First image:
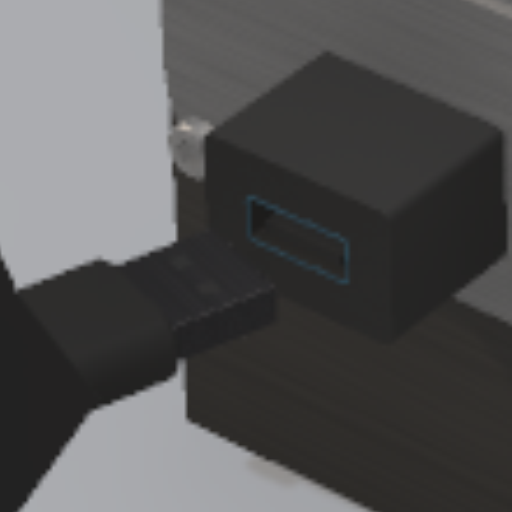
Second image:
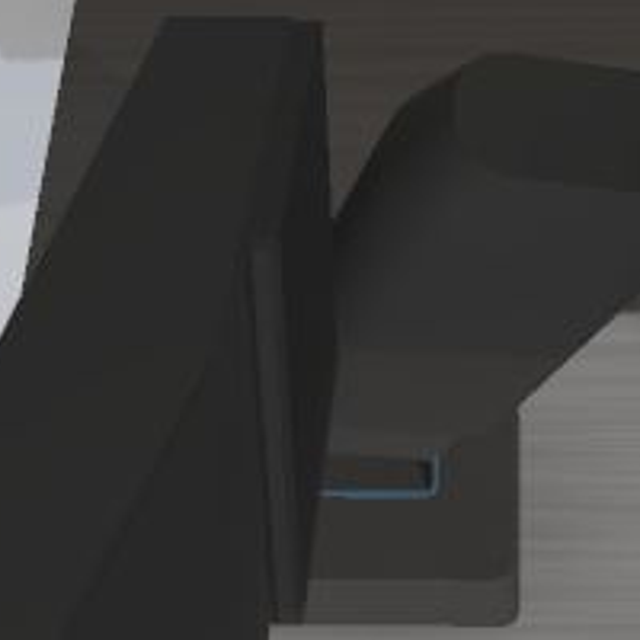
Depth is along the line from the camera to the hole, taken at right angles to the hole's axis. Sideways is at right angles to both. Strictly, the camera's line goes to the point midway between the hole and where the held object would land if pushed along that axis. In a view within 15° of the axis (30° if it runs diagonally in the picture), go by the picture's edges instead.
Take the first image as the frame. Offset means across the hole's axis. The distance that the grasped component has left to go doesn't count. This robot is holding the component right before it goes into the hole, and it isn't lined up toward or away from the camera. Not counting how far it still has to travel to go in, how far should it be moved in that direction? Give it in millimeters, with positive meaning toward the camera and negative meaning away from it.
+1 mm
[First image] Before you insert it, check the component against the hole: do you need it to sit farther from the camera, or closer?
Closer
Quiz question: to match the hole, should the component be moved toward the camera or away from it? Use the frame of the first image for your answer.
Toward it
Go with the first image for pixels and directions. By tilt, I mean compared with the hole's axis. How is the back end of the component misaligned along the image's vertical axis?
Tilted up
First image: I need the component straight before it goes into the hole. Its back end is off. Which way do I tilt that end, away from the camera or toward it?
Toward the camera.
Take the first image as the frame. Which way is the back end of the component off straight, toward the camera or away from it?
Away from the camera, by 12°.
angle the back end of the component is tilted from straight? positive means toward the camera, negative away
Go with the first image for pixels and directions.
-12°
